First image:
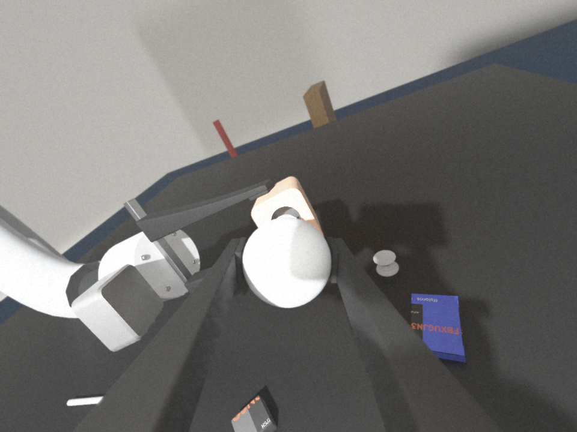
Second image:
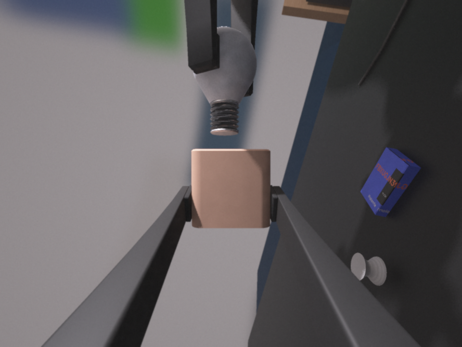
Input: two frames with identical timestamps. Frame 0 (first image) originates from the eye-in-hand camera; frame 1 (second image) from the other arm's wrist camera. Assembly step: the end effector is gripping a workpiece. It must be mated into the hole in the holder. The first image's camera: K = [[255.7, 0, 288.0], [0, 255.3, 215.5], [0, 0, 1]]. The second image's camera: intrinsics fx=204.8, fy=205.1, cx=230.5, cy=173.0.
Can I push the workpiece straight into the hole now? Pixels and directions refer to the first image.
Yes. It's lined up and straight, so slide it straight in.
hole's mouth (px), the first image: (286, 220)
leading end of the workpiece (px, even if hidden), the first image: (286, 227)
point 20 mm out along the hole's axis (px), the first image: (286, 233)
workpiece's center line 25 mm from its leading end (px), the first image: (286, 247)
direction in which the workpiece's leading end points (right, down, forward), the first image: [-0.01, -0.32, 0.95]
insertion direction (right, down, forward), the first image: [-0.01, -0.32, 0.95]
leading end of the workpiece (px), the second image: (224, 133)
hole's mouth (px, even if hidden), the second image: (223, 151)
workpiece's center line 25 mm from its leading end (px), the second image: (224, 89)
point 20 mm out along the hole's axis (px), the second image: (223, 116)
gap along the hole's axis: 10.4 mm
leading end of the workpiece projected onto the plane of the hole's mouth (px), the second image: (224, 151)
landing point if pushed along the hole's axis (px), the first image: (286, 221)
